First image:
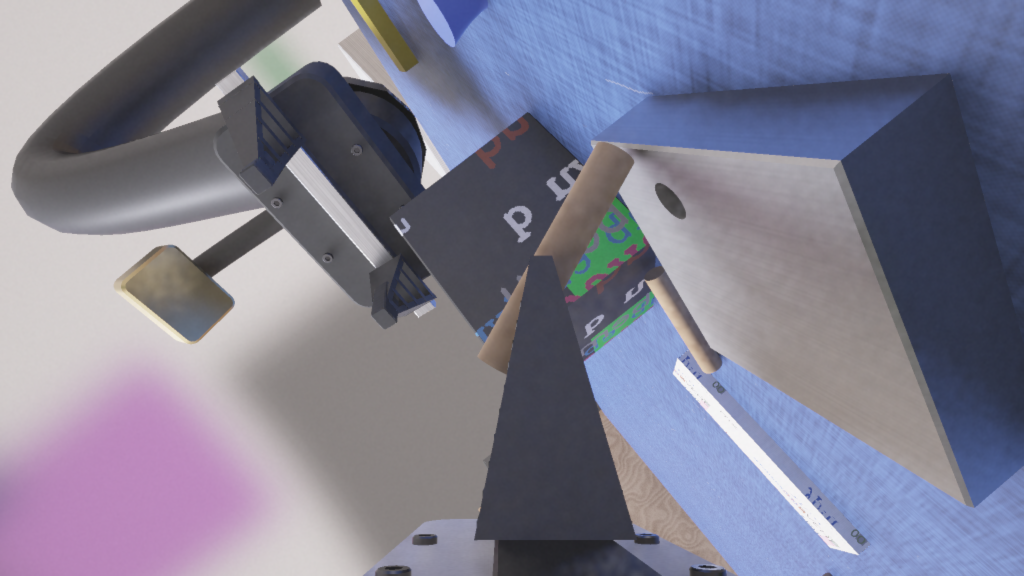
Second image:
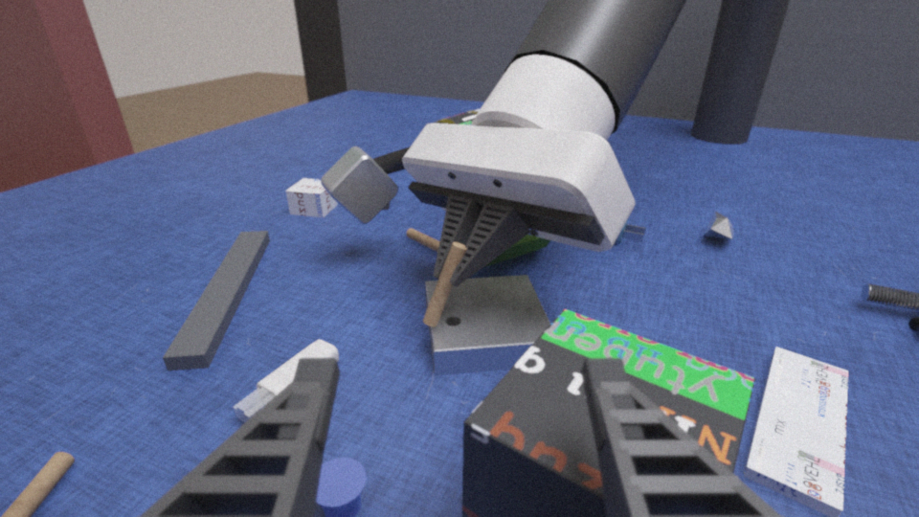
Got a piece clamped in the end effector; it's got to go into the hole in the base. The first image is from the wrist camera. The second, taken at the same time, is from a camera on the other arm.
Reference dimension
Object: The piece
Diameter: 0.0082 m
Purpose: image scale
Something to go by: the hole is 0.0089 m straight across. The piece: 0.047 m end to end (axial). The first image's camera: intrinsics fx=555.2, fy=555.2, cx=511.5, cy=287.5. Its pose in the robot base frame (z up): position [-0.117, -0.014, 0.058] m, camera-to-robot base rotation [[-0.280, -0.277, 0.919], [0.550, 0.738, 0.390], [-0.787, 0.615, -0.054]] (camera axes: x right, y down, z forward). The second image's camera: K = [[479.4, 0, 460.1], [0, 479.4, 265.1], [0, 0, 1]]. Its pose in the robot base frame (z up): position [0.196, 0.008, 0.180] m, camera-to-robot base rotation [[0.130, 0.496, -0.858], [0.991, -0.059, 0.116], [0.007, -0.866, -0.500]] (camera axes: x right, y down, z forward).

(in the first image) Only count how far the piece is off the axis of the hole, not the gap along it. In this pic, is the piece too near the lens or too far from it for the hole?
Too near
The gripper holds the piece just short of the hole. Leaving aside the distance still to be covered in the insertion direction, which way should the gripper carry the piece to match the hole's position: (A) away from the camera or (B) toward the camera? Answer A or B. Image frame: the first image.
A
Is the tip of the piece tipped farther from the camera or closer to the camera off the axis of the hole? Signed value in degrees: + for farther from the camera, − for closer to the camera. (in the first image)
-1
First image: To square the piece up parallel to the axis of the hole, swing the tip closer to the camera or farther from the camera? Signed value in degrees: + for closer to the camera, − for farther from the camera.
-1
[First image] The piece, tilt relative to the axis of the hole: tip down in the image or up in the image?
up
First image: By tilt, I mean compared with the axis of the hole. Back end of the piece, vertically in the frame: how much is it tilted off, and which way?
23°, down
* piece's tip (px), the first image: x=615, y=153
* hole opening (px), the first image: x=670, y=201
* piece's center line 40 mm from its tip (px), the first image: x=514, y=333
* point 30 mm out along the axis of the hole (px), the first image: x=550, y=295
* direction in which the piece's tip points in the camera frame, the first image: [0.49, -0.87, 0.02]
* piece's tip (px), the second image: x=429, y=322
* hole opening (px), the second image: x=453, y=321
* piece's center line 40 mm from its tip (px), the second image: x=455, y=258
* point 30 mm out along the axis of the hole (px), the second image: x=453, y=275
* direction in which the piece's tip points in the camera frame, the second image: [-0.35, 0.88, 0.31]
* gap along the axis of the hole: 3.3 mm
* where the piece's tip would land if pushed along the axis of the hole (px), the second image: x=430, y=327
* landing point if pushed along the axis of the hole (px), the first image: x=628, y=143
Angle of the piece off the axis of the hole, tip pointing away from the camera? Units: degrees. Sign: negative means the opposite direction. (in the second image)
-10
